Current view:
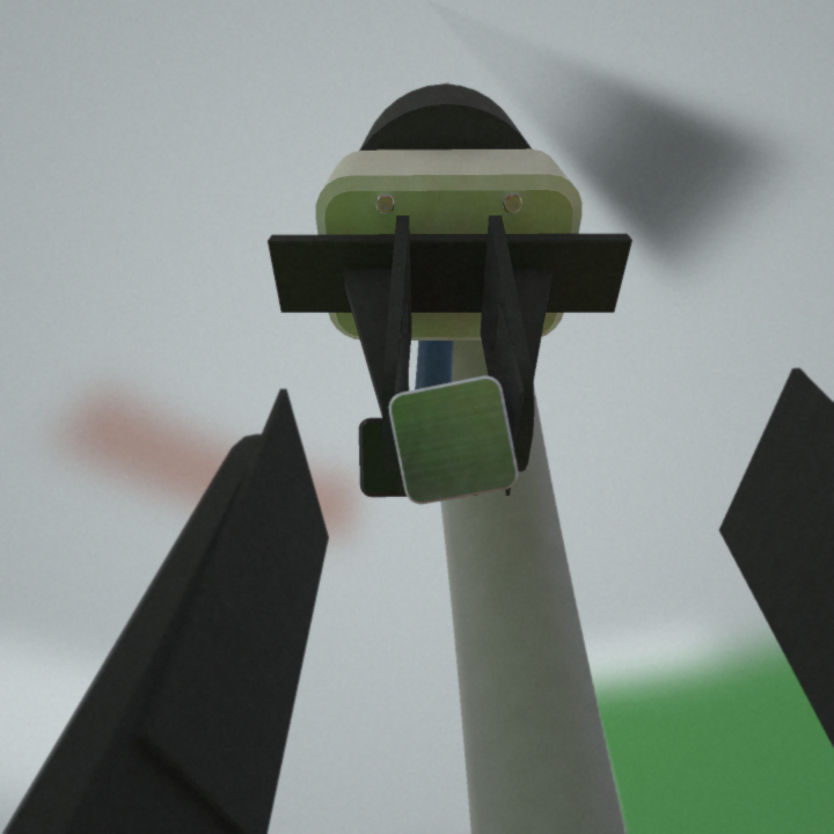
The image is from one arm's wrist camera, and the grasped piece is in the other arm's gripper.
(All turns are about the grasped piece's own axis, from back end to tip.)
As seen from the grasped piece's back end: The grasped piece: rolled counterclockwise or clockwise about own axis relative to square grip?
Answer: clockwise
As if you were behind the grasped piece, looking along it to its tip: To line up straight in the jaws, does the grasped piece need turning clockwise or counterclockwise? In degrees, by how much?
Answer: counterclockwise, 12°
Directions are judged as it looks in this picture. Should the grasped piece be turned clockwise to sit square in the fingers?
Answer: yes
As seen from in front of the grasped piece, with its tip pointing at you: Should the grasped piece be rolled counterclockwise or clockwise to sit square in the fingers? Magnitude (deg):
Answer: clockwise, 12°
